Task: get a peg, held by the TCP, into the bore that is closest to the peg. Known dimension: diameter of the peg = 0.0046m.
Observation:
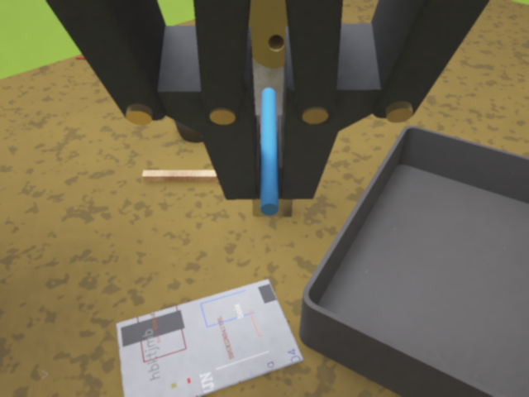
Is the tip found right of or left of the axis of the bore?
Left

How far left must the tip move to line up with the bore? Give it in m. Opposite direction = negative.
-0.002

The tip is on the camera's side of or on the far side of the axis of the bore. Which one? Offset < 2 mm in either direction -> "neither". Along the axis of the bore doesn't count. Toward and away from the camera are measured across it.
neither

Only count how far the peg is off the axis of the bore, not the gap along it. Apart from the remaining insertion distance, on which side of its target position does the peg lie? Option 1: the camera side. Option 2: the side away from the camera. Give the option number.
2

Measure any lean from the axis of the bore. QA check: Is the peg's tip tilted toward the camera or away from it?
The tip is tilted 3.2° toward the camera.

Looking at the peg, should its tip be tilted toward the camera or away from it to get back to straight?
away

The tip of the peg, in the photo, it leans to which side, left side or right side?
left

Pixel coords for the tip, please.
[268, 94]

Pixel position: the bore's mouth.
[276, 42]

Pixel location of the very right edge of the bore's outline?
[283, 43]

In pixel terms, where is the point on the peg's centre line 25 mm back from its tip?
[269, 139]

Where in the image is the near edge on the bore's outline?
[276, 35]

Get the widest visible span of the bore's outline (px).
16

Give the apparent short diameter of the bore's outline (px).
15

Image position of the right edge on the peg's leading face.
[275, 94]

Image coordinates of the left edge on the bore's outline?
[268, 42]

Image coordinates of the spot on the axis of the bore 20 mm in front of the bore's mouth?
[275, 64]

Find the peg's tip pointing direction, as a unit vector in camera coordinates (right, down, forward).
[0.00, -0.72, 0.69]

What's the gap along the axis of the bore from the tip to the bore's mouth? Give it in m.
0.040 m

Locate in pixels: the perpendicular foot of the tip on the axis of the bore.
[274, 91]

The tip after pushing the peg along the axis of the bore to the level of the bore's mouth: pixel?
[271, 45]

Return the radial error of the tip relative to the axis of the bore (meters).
0.002
